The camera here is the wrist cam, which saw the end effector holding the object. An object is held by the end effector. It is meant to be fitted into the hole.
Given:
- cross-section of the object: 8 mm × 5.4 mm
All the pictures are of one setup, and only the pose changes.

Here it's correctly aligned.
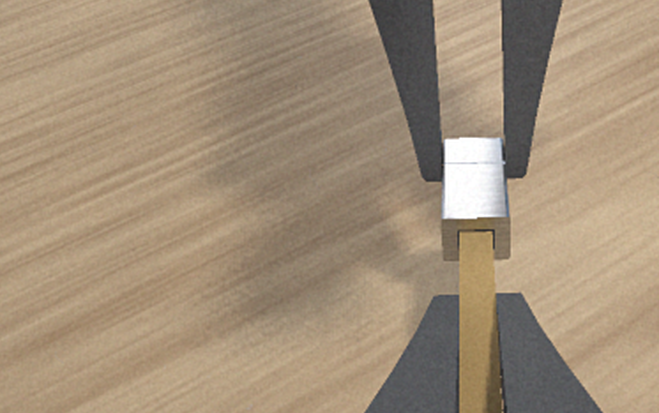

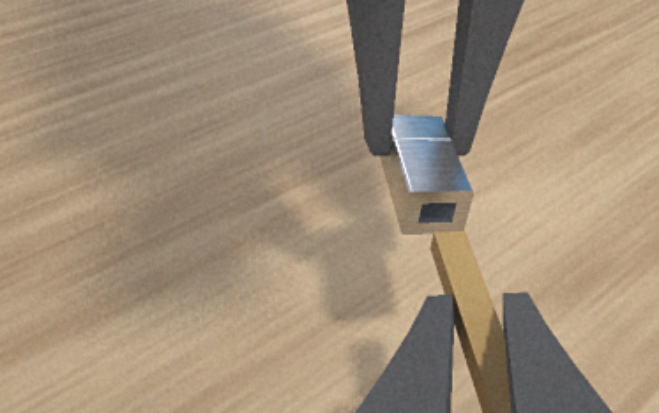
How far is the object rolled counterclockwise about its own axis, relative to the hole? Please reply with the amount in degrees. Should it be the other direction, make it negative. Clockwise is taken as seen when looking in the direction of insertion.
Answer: 0
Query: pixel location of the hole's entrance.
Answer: (437, 213)

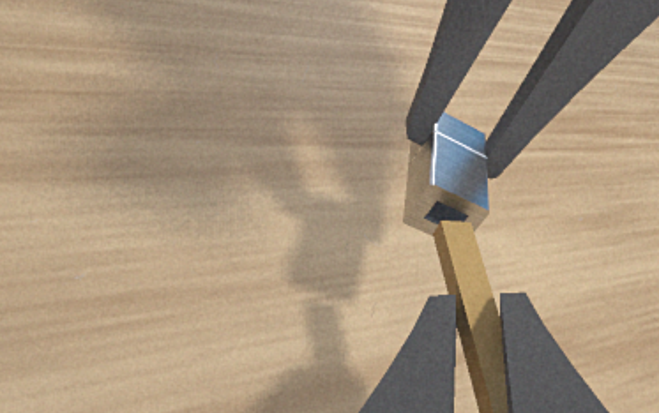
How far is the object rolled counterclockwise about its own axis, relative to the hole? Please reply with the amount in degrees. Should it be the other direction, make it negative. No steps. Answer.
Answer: 10
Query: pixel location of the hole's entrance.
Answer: (446, 217)

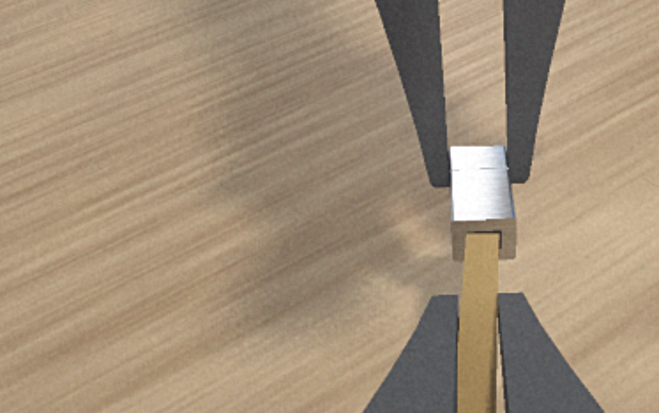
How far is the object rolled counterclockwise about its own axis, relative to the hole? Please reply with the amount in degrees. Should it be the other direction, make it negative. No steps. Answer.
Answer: 0
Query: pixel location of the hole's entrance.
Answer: (484, 240)

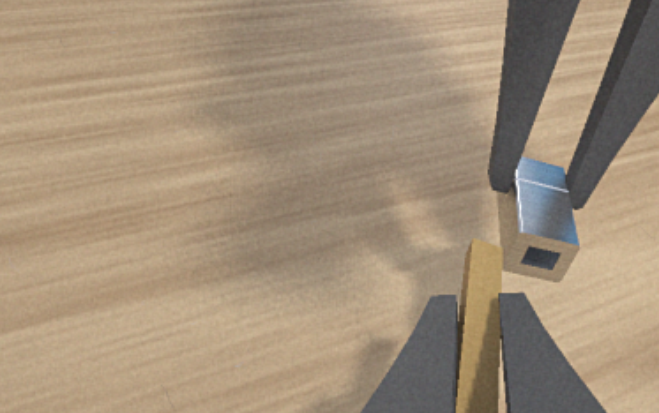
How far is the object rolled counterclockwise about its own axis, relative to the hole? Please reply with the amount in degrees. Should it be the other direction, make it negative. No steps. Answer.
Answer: -2
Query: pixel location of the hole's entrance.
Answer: (540, 258)
